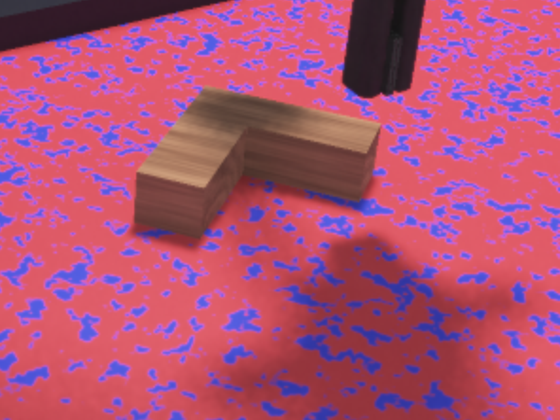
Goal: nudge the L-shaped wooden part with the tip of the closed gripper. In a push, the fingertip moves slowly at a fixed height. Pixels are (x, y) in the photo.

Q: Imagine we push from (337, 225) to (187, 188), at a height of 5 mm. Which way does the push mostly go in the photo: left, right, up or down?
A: left

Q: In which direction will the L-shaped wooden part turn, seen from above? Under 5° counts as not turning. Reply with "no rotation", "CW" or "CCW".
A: CW
